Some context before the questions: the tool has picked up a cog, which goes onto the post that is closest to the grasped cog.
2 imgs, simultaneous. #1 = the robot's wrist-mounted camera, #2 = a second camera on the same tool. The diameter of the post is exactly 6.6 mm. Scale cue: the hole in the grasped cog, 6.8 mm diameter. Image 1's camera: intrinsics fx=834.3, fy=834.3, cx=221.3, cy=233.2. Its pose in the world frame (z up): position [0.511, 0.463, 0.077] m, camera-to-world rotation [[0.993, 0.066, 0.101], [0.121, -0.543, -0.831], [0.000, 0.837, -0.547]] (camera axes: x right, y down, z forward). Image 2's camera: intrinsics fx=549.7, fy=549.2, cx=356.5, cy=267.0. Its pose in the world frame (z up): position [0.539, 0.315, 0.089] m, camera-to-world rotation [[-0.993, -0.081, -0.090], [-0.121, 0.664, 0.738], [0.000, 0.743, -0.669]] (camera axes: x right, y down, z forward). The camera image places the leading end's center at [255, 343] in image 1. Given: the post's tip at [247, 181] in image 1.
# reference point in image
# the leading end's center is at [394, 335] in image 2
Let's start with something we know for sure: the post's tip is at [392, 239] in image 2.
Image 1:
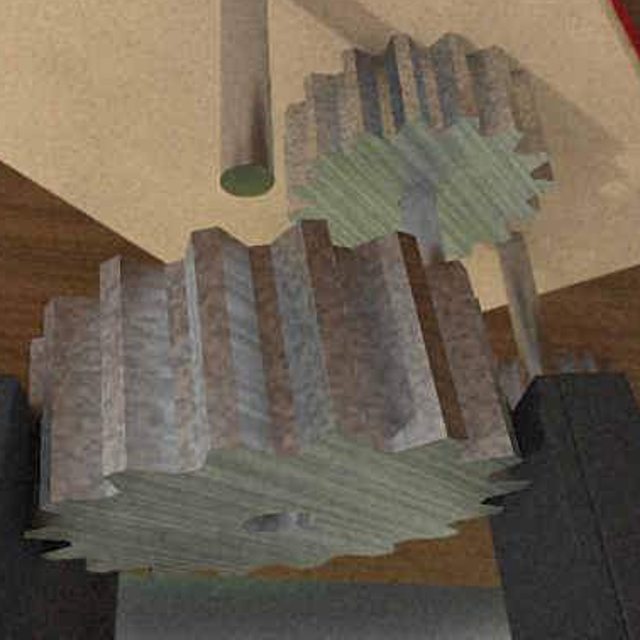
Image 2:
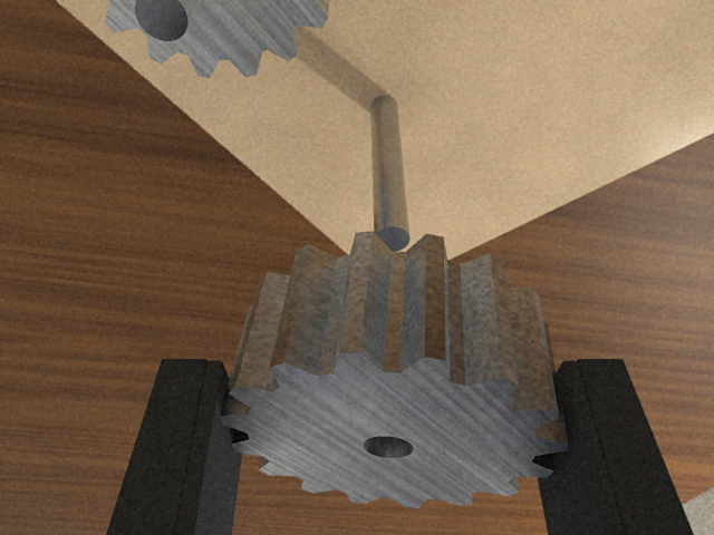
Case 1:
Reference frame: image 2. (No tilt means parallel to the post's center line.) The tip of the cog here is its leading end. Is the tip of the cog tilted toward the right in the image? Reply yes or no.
yes
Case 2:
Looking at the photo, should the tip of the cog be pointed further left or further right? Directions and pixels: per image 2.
It should be pointed further left.
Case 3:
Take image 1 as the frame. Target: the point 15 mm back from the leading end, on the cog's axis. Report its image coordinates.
[273, 486]
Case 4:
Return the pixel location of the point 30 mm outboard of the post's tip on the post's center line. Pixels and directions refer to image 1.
[252, 424]
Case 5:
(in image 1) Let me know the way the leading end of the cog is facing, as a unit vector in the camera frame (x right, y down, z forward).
[-0.09, -0.83, 0.54]
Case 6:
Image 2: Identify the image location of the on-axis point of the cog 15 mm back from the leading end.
[389, 424]
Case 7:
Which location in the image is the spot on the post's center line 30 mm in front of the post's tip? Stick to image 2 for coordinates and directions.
[400, 384]
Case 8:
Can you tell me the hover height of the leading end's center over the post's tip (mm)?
21.2 mm
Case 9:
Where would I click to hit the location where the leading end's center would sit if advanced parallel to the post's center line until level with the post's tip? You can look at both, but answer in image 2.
[389, 240]
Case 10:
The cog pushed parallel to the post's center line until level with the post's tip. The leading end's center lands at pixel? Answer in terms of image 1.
[251, 180]
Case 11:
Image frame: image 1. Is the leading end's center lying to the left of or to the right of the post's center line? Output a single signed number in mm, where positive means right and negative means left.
0.5
